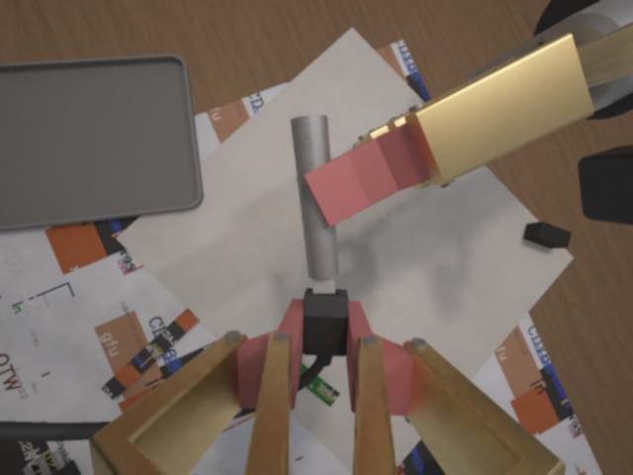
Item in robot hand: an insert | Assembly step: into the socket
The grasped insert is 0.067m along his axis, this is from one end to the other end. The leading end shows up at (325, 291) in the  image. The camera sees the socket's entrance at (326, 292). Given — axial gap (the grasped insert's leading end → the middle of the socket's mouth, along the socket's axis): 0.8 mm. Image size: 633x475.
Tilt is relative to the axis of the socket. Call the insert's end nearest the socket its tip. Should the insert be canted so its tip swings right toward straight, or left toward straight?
Left
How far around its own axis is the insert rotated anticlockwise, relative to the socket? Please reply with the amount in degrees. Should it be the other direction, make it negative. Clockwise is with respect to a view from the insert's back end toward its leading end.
-10
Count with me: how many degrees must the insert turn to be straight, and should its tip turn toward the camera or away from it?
4 degrees, toward the camera.
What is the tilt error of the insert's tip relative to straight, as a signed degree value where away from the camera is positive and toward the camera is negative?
+4°
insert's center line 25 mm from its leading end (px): (319, 230)
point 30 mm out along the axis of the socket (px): (328, 218)
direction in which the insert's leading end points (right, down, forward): [0.10, 0.98, 0.15]
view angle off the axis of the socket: 75°
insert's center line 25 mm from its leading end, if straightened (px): (327, 229)
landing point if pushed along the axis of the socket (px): (325, 293)
